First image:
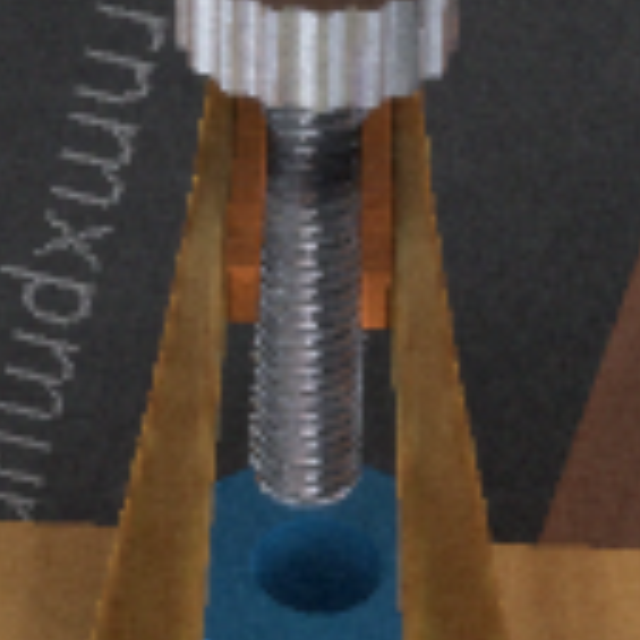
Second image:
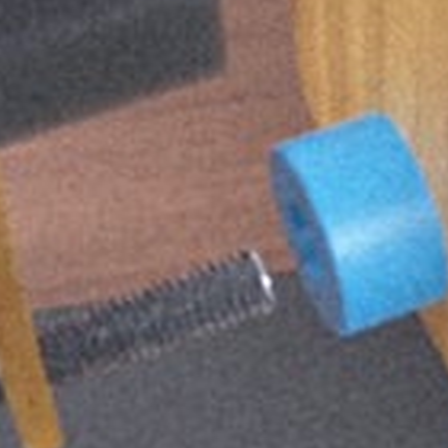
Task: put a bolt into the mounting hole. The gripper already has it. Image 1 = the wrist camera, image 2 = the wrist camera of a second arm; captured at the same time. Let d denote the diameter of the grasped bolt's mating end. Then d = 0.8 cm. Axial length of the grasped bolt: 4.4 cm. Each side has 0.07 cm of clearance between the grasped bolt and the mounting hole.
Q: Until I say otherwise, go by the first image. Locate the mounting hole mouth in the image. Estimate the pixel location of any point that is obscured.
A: x=317, y=564
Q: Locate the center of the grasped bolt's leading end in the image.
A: x=306, y=471
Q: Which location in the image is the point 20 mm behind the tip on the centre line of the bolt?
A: x=311, y=237
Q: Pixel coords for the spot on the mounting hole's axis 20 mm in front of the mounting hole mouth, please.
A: x=322, y=332
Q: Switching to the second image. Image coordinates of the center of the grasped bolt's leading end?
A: x=262, y=279
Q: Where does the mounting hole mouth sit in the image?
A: x=305, y=241
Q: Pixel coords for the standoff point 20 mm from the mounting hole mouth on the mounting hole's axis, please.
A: x=136, y=302
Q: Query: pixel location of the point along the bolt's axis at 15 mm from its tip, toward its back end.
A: x=135, y=325
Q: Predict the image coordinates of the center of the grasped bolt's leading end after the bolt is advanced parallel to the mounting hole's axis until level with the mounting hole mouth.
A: x=310, y=261
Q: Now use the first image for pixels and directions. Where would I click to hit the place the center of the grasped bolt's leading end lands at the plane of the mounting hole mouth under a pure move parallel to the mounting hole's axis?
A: x=304, y=536
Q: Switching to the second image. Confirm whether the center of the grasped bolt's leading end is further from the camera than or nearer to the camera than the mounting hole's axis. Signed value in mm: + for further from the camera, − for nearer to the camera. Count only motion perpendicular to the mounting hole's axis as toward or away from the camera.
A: 1.8
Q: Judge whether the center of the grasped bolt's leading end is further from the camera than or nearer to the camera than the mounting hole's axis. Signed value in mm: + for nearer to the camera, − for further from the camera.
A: -1.8
